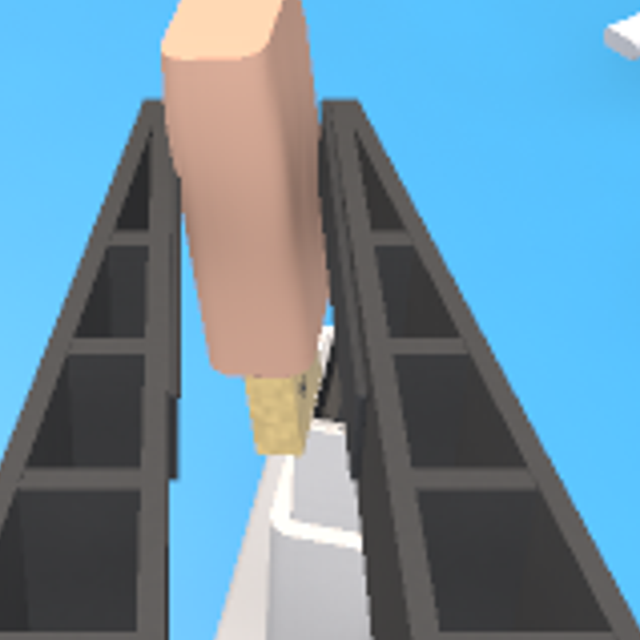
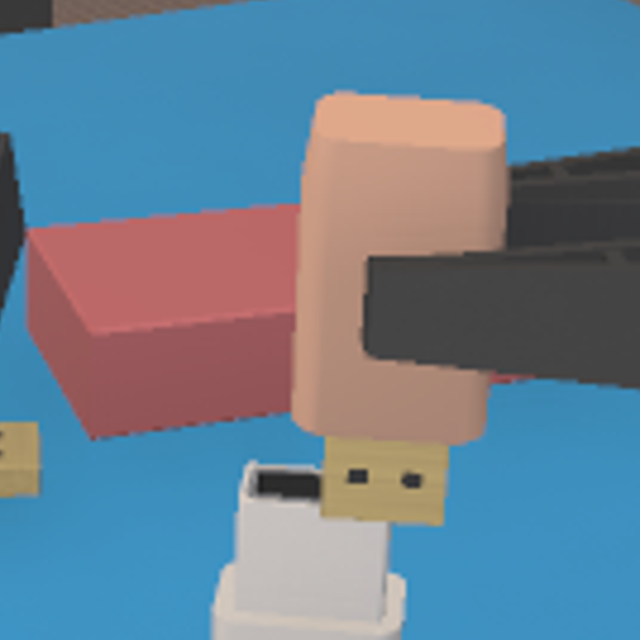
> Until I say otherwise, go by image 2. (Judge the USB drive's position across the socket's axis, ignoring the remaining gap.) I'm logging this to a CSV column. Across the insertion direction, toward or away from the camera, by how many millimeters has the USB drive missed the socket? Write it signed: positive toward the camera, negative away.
5
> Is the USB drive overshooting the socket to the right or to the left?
right
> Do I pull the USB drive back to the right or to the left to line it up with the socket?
left
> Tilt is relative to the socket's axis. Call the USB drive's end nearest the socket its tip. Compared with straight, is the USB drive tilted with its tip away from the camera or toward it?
It's tilted with its tip away from the camera.
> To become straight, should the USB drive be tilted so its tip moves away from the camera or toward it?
It should be tilted so its tip moves toward the camera.
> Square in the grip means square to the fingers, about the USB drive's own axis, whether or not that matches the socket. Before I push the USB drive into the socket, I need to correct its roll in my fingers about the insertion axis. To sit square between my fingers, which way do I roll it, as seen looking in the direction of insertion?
Counterclockwise
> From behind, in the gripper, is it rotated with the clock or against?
with
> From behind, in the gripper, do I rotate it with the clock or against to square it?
against
